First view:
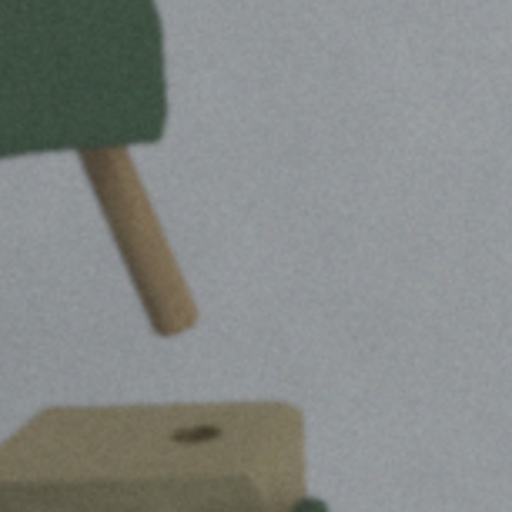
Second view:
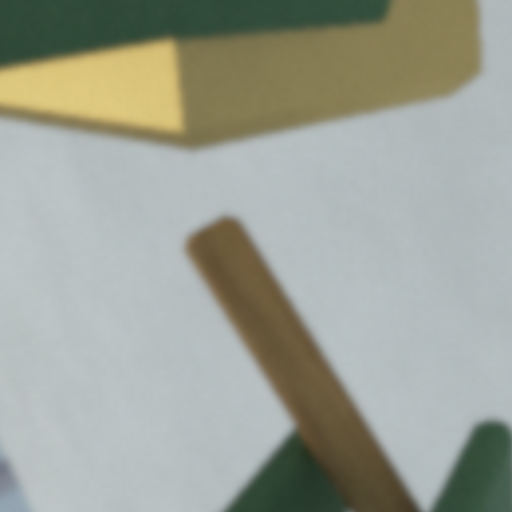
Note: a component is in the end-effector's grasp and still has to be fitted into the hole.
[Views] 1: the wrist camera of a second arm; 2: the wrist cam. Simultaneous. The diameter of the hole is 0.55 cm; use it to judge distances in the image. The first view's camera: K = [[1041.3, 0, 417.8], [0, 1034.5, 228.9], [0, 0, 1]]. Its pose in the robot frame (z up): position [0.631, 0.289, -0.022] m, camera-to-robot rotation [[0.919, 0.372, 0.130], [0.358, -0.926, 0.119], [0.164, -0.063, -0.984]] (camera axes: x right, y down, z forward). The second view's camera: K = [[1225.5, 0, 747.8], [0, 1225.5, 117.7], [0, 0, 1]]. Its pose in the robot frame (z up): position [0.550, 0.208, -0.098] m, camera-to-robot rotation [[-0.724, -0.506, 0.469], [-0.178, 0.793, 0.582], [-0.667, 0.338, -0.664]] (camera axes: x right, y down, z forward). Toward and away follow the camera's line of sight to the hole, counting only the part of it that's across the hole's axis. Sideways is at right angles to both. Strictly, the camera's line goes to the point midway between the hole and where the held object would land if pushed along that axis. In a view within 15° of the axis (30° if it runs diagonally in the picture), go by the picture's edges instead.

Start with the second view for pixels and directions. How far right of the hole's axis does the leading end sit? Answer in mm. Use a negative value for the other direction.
1.3

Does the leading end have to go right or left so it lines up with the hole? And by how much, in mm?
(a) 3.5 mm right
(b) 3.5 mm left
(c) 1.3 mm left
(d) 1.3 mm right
c

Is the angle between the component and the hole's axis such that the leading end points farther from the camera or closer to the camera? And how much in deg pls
Farther, 13.0 deg

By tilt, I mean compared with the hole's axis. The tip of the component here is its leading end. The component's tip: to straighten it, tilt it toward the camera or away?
Toward, by 13.0°.

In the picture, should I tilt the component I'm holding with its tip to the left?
No

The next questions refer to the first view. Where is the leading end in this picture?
(180, 331)

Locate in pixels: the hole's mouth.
(196, 434)

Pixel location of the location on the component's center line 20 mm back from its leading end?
(105, 160)

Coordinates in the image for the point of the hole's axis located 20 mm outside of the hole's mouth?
(184, 246)

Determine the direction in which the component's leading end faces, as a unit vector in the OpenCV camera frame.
[0.42, 0.90, -0.12]

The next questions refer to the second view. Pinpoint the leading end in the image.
(206, 225)

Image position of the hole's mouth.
(174, 97)

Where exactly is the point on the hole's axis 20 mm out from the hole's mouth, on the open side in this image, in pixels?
(199, 328)

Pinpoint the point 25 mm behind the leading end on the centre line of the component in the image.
(361, 470)

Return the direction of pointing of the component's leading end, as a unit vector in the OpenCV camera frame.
[-0.47, -0.87, -0.16]

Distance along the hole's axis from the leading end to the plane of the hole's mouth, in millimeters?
10.9 mm

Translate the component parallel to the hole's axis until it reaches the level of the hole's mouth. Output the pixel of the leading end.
(192, 97)

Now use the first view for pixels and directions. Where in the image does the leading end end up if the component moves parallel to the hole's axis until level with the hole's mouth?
(187, 432)
